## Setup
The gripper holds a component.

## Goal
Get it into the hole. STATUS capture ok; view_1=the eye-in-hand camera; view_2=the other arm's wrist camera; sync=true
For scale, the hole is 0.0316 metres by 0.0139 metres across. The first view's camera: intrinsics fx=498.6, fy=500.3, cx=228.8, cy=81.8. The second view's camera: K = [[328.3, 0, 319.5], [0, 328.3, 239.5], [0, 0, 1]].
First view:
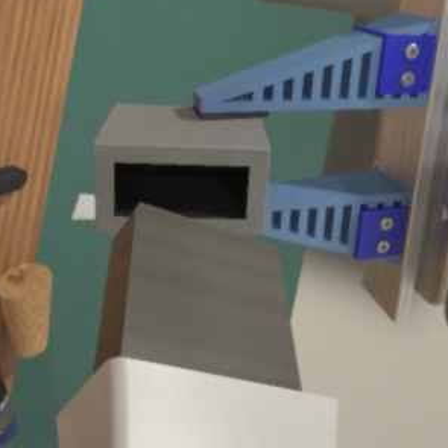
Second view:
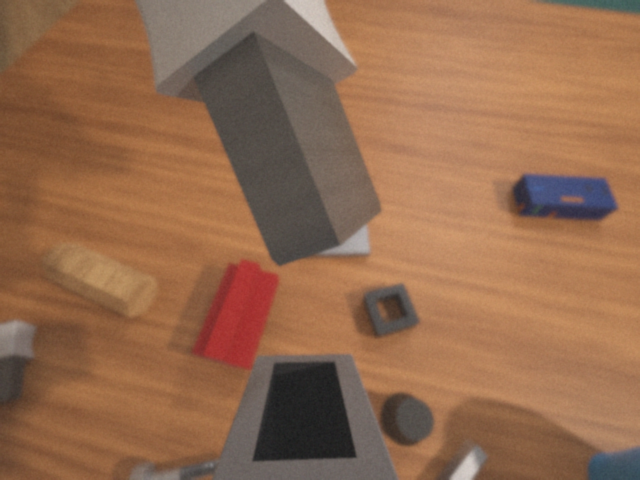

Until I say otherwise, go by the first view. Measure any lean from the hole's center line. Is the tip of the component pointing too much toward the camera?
Yes

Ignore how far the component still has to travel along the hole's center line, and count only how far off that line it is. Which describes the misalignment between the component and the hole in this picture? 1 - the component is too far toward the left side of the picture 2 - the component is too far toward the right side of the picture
2

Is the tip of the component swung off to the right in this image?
No.

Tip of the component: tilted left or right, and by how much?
Left by 2.5°

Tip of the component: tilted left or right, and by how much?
Left by 2.5°

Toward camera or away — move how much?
5.9 mm away from the camera.

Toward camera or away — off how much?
5.9 mm toward the camera.

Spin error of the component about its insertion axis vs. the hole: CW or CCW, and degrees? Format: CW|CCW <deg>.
CW 26.3

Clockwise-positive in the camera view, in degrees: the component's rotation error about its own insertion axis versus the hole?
26.3°
